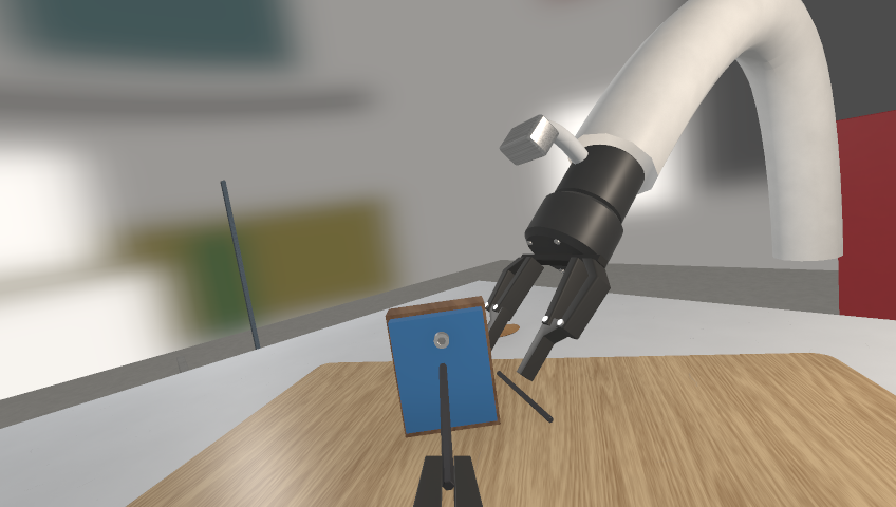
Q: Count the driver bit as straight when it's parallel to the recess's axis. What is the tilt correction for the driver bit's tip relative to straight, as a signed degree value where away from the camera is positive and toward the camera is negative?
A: +5°
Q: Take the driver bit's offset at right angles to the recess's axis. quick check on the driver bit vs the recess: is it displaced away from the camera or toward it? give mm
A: away from the camera, 4 mm
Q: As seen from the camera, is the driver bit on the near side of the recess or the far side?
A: far
